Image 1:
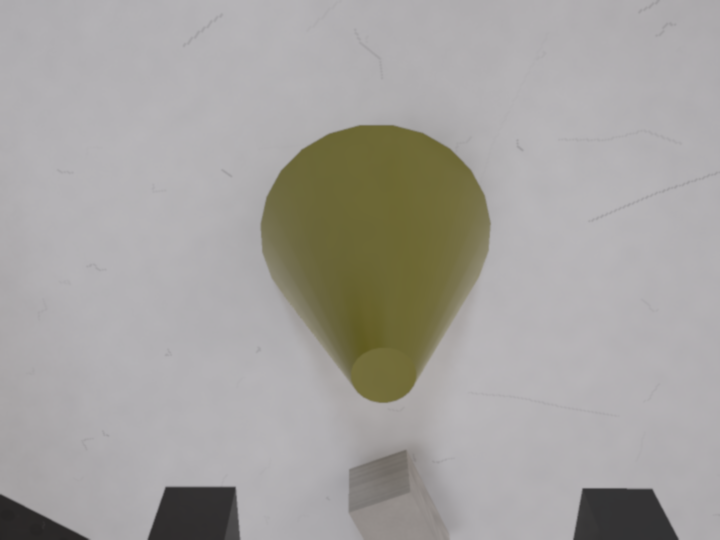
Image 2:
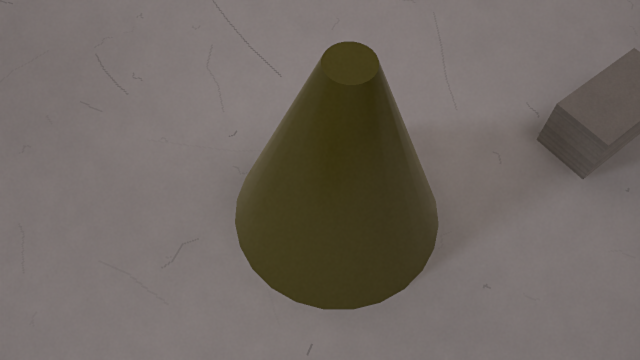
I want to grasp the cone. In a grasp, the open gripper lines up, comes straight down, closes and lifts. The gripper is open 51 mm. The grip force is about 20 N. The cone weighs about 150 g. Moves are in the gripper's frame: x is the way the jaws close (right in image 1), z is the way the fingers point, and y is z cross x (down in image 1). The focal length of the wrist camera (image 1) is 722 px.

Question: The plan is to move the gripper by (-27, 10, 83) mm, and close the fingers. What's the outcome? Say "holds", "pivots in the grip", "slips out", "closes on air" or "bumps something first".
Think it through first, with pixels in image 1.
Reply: Open fingertips: (187, 321) and (379, 322)
Their height above the table: 60 mm
Way in: a finger hits the cone at (386, 399).
Answer: bumps something first

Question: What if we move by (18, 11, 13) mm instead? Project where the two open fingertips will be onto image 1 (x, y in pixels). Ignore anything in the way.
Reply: (357, 520) and (644, 521)

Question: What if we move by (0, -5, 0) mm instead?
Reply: (239, 502) and (576, 504)
